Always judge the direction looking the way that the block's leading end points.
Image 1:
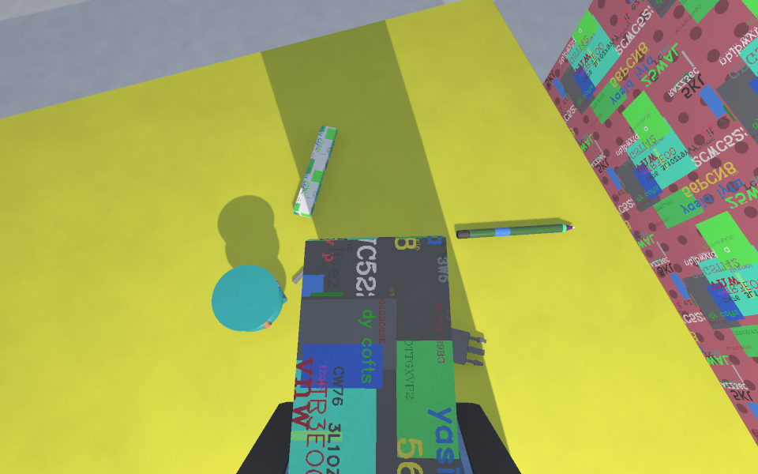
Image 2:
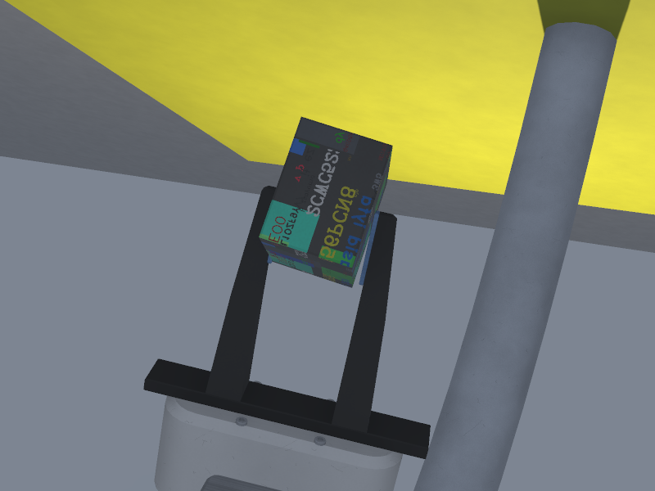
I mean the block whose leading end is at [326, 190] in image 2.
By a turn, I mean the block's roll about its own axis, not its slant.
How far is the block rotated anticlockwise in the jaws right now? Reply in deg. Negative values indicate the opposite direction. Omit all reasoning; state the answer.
5.0
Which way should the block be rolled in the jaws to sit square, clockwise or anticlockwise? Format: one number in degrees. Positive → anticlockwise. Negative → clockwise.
-5.0
